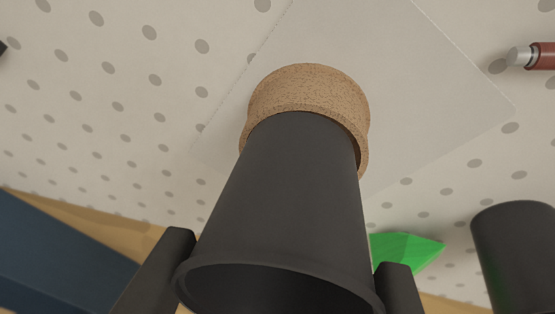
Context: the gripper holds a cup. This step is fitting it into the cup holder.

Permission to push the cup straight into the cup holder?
Not yet. Shift the cup 3.9 mm further from the camera. Then push it straight in.
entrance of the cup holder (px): [301, 158]
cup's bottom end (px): [299, 156]
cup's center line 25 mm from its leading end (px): [290, 212]
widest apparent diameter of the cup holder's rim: 116 px
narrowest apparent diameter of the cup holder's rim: 84 px
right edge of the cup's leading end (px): [352, 164]
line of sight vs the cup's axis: 43 deg
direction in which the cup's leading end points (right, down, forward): [0.16, -0.68, 0.71]
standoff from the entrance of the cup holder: 3.0 mm
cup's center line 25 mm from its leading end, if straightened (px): [290, 212]
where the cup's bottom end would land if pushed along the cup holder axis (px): [299, 150]
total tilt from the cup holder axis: 0 deg
